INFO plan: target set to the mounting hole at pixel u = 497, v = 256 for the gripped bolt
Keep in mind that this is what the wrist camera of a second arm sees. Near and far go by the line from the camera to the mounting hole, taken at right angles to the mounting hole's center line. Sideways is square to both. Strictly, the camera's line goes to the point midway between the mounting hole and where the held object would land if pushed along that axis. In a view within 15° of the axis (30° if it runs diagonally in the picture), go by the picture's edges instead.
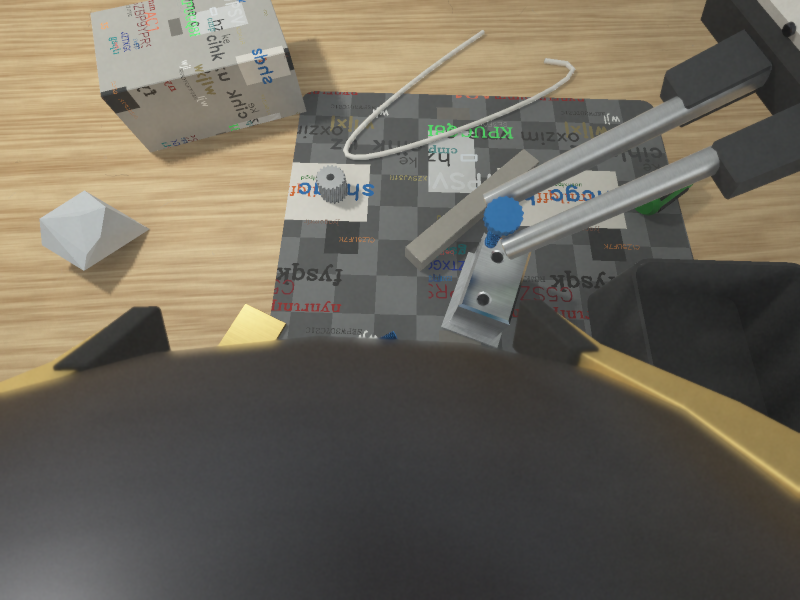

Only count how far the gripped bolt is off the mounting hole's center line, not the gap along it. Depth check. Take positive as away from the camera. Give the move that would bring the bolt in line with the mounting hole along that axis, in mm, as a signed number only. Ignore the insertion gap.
+9.5
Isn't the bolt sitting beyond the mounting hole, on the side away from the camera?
No
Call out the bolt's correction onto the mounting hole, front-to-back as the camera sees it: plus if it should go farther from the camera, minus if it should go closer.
+9.5 mm
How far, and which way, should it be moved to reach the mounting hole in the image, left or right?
8.5 mm right
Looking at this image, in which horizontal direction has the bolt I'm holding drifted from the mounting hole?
To the left.
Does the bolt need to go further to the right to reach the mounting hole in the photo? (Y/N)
Y
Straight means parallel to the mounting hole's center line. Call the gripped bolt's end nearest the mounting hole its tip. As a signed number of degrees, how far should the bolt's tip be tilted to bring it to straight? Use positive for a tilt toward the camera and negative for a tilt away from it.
+11.1°
